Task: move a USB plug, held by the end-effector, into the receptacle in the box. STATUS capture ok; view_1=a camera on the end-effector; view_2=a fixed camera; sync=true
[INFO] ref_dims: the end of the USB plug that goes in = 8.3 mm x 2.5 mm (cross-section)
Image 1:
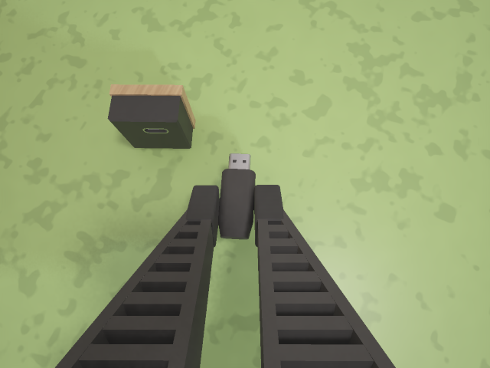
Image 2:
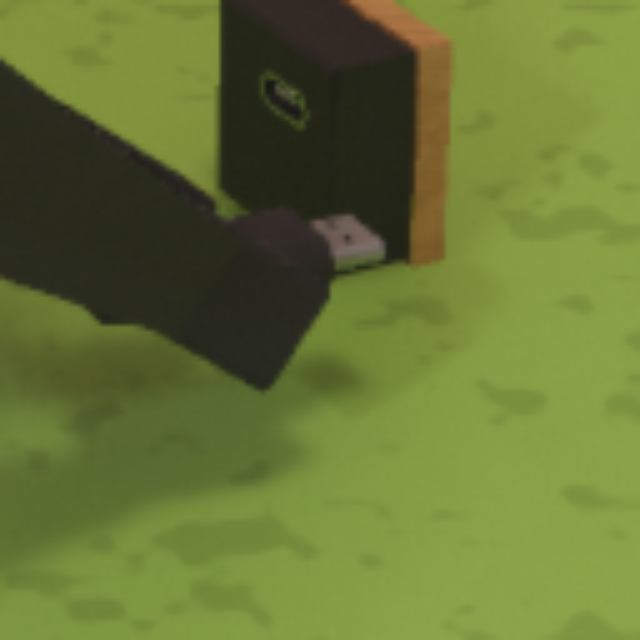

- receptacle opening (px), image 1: (155,130)
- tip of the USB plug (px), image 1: (240,154)
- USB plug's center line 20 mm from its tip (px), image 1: (236,205)
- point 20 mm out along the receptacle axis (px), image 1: (149,179)
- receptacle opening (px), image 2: (284,99)
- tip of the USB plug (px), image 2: (366,237)
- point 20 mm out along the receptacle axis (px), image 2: (125,134)
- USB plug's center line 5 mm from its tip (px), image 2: (324,245)
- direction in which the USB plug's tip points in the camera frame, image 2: [0.85, -0.09, 0.52]
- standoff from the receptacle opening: 9.4 mm
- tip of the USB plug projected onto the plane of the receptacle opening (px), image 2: (443,218)
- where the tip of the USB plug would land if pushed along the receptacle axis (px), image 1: (240,132)

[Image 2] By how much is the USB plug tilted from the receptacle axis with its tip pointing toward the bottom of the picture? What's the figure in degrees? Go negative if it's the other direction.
3

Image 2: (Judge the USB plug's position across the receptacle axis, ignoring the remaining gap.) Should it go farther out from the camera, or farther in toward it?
Farther out from the camera, 29.1 mm.

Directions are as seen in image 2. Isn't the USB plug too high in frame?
No

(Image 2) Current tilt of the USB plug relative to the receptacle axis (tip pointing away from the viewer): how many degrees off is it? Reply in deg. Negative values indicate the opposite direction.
-1
